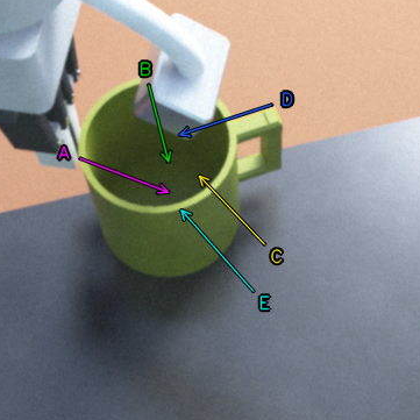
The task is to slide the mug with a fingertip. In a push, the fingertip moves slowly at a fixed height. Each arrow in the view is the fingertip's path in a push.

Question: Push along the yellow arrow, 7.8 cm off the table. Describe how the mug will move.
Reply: It slides along with almost no turn.
